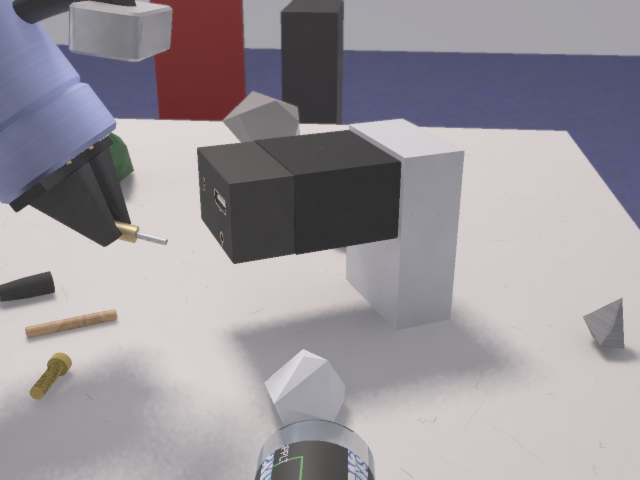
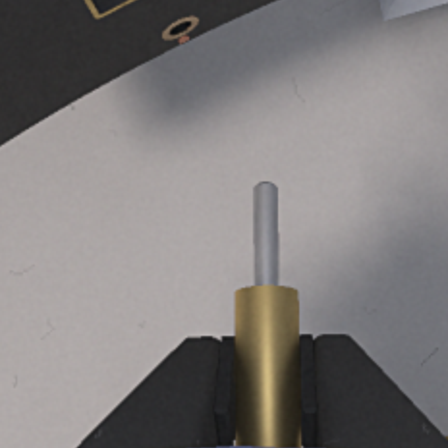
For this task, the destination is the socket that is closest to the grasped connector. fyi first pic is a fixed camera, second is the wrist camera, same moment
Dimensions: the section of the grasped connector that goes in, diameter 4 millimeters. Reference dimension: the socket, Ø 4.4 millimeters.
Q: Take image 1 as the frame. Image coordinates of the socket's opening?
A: x=222, y=237
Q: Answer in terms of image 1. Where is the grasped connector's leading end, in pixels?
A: x=167, y=242
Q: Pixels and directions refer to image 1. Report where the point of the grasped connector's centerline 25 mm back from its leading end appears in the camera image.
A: x=124, y=231
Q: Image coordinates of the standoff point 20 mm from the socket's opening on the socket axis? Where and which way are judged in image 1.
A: x=188, y=242
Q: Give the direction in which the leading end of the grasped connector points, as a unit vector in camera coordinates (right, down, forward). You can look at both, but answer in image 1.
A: [0.97, 0.24, 0.01]
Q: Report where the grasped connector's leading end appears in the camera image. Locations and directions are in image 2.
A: x=265, y=184
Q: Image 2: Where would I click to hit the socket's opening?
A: x=180, y=28
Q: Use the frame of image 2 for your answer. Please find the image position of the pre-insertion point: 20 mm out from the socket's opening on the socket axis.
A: x=232, y=123
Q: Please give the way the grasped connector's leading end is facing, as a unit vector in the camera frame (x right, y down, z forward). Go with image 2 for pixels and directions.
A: [-0.02, -0.99, 0.10]
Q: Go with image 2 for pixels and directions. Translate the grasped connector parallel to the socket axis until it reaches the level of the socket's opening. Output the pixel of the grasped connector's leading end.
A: x=178, y=23
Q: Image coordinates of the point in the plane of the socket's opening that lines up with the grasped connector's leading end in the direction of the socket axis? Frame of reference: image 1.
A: x=221, y=234
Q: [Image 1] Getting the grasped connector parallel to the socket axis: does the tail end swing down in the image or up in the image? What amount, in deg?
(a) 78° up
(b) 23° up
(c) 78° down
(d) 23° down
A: d
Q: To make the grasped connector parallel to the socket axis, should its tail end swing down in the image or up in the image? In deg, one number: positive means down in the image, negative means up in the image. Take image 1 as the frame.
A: 23
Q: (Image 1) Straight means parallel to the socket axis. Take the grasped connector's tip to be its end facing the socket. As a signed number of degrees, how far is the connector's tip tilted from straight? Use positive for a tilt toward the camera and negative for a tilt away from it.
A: +20°
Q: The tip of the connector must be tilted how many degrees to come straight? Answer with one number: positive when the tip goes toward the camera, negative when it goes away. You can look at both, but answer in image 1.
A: -20°
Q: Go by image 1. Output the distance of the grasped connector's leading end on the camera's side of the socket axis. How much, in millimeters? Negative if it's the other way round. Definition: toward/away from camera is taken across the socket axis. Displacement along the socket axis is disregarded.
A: 1
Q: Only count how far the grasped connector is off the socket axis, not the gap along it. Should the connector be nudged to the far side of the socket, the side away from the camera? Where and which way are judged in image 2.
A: Yes
